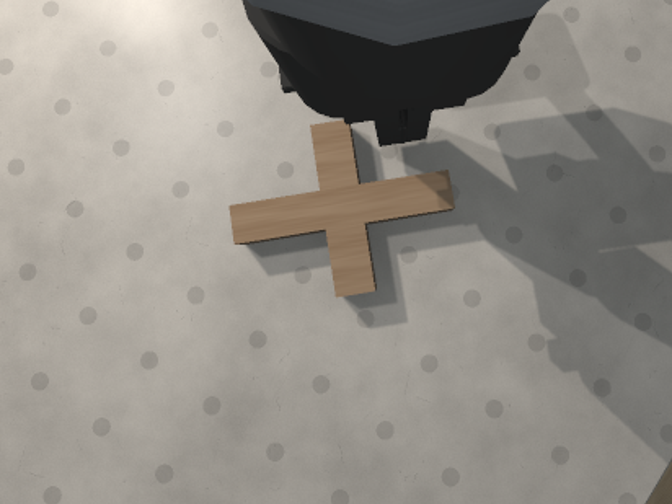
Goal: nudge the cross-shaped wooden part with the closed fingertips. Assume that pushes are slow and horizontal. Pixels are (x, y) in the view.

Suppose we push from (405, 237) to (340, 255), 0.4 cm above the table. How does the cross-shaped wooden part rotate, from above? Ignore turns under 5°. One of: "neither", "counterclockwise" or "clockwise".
clockwise

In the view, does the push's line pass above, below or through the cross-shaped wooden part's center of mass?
Below it

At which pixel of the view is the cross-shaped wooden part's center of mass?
(344, 208)

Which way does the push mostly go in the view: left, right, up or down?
left
